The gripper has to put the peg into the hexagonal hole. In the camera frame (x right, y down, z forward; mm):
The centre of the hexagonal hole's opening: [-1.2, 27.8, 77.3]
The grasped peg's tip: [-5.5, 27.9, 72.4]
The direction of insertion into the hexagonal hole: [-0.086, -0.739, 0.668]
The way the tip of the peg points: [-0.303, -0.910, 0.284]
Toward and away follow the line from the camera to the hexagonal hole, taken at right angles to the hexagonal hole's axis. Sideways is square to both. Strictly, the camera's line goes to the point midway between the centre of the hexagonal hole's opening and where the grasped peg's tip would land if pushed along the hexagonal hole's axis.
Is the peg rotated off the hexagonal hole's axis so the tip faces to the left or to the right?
left

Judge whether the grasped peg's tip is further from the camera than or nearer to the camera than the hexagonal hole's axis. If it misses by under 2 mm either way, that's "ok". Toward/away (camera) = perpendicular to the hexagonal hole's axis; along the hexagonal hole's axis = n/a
nearer

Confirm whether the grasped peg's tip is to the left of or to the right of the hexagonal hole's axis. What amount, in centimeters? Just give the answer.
0.46 cm left

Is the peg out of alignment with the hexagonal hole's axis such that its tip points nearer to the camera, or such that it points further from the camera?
nearer
